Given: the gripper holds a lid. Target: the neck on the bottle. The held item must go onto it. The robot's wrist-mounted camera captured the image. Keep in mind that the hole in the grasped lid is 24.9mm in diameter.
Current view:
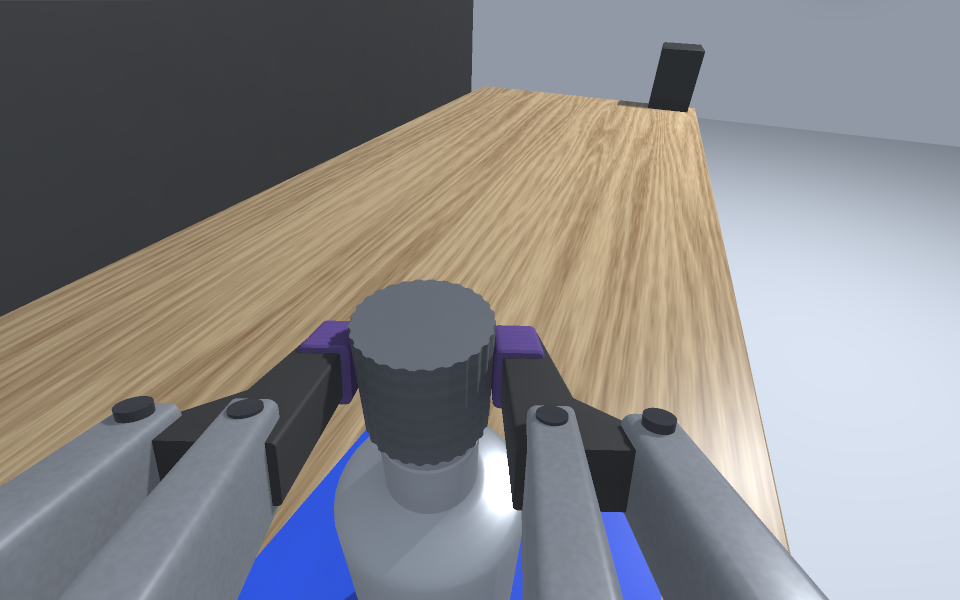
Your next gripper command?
It's lined up and straight, so push it straight on.
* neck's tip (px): (429, 427)
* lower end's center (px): (428, 411)
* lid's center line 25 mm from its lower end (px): (423, 329)
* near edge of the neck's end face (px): (431, 470)
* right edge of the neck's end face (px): (477, 423)
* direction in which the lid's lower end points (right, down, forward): [-0.04, 0.81, 0.58]
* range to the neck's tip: 11.1 cm
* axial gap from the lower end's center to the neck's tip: 6.1 mm
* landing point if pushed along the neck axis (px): (428, 427)
